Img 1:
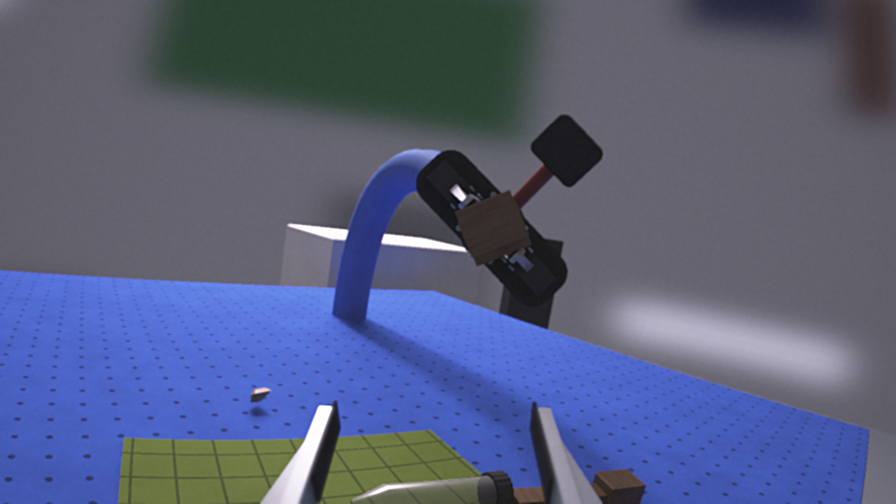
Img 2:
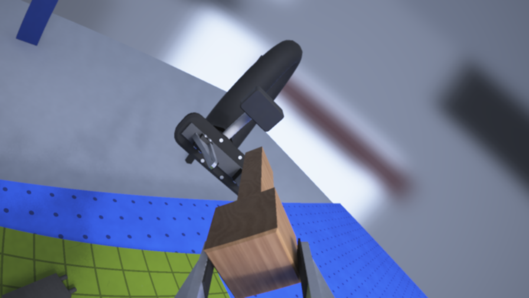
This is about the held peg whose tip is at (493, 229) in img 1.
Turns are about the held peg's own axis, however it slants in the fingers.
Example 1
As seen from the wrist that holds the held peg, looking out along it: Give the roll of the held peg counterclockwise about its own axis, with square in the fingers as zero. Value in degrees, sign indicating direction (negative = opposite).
22
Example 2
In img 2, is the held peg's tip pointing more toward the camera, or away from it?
Away
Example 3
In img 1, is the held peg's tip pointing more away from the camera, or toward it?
Toward
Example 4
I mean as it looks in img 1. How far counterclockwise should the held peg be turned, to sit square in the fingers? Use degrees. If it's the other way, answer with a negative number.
22
